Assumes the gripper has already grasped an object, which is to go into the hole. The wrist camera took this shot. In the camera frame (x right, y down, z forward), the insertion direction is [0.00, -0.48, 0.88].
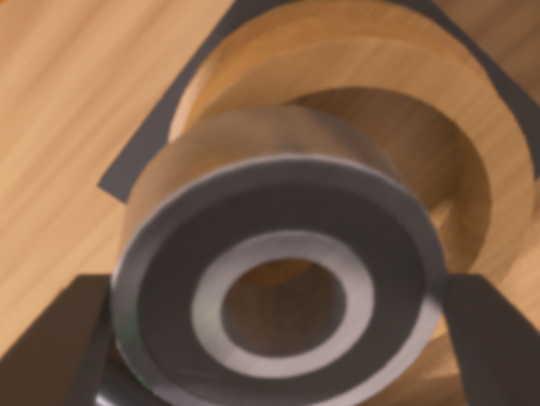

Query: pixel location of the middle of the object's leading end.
[268, 242]
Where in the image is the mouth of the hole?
[346, 226]
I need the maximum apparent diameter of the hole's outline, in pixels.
289 px
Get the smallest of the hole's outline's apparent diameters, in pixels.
247 px
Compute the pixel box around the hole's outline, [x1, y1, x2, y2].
[203, 86, 491, 336]
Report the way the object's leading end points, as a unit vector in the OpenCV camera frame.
[-0.12, -0.50, 0.86]
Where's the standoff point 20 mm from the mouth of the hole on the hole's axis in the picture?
[364, 304]
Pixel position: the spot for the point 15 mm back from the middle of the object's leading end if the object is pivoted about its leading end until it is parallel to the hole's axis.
[268, 301]
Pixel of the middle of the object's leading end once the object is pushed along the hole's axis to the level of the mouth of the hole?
[268, 232]
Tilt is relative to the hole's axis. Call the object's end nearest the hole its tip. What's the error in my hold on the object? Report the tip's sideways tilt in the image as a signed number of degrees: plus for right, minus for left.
-6.9°
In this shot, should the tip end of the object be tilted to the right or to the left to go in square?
It should be tilted to the right.
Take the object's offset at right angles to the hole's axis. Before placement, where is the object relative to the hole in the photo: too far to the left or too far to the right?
It's too far to the left.
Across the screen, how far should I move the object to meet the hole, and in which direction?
12.4 mm to the right
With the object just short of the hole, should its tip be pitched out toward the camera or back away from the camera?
Back away from the camera
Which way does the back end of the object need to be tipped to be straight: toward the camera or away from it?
The back end needs to be tipped toward the camera.
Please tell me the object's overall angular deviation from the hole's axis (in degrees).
7.3°
